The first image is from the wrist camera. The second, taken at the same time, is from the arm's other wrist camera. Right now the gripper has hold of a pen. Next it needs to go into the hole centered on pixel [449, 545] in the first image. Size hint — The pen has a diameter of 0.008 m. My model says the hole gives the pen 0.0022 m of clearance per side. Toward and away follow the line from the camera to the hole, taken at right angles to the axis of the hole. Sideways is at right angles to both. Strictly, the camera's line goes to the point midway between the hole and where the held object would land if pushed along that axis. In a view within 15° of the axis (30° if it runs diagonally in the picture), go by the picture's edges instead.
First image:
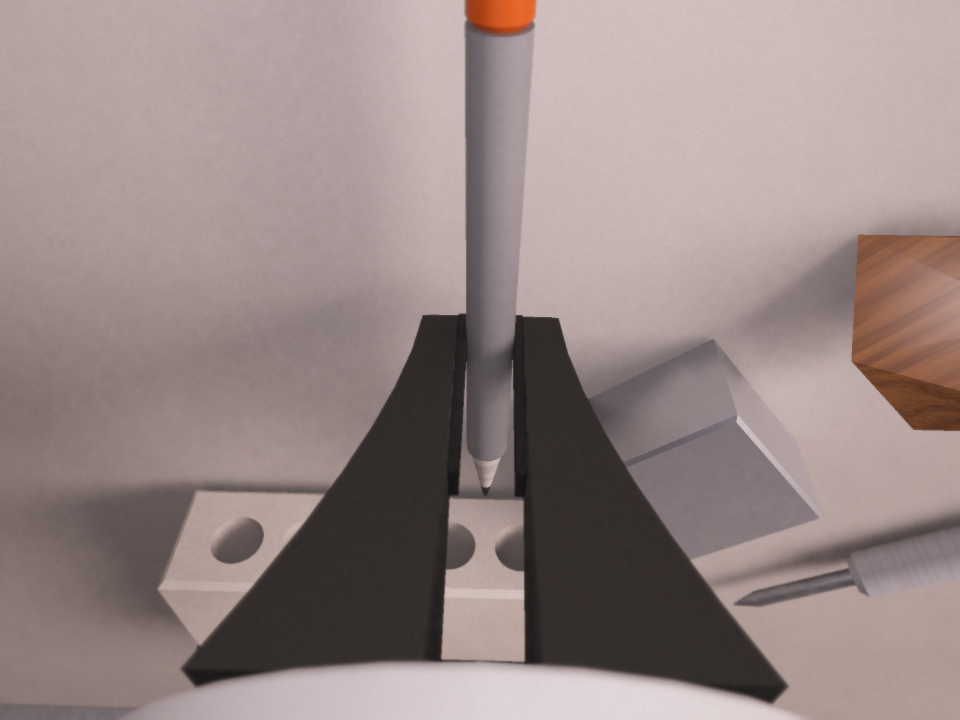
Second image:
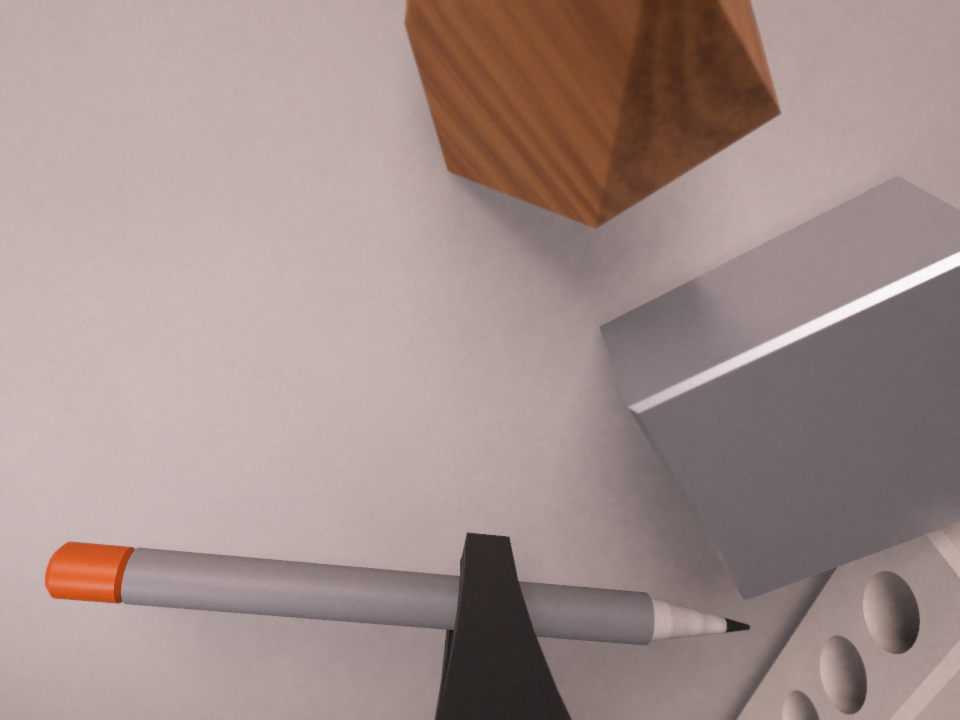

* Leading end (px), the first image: (485, 494)
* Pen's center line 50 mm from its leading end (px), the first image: (490, 325)
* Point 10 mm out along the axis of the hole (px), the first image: (448, 523)
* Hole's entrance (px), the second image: (842, 674)
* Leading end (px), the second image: (748, 627)
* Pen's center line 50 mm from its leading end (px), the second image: (445, 601)
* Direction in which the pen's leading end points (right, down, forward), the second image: [0.99, 0.12, 0.11]
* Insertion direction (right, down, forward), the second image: [0.99, 0.12, 0.11]
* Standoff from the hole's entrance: 19.7 mm
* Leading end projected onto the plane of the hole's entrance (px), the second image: (859, 636)
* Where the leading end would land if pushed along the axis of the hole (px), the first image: (484, 540)
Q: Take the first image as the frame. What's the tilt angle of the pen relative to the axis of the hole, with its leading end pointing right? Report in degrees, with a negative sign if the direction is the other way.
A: -0.3
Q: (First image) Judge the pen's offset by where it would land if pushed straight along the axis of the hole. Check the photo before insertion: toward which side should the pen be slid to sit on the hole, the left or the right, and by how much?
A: The left, 8.3 mm
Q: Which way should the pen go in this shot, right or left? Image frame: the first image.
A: It should go left.
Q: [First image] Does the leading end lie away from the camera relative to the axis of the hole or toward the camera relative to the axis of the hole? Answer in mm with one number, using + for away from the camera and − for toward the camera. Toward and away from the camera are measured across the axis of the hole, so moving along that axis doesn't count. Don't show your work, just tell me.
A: 1.1
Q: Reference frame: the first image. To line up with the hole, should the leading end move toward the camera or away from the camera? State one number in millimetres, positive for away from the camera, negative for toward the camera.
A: -1.1
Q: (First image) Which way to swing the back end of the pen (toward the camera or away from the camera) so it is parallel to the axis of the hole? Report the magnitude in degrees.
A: Away, 0.2 degrees
